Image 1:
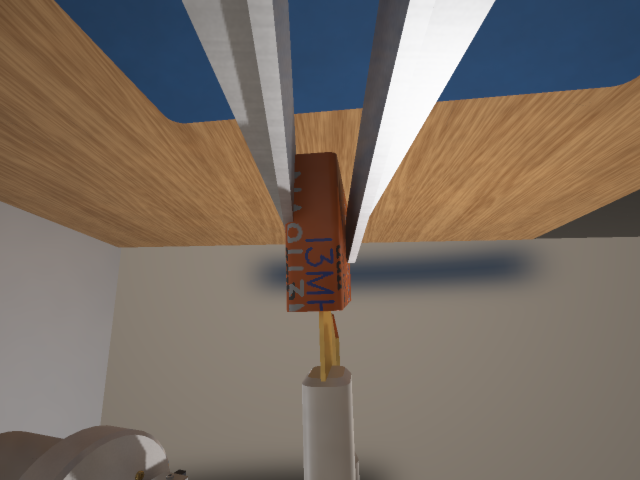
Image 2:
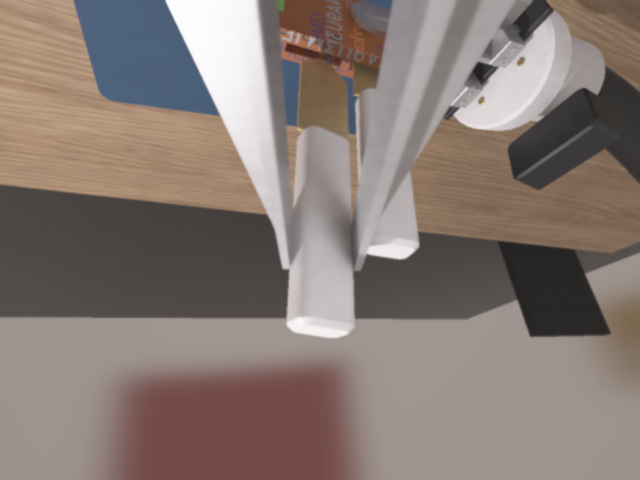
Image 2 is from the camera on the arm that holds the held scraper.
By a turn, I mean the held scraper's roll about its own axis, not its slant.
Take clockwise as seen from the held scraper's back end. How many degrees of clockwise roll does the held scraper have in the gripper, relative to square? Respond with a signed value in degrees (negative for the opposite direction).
29
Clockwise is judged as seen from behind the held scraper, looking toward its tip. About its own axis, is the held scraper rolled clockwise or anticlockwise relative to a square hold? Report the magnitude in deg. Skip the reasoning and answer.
Clockwise, 29°
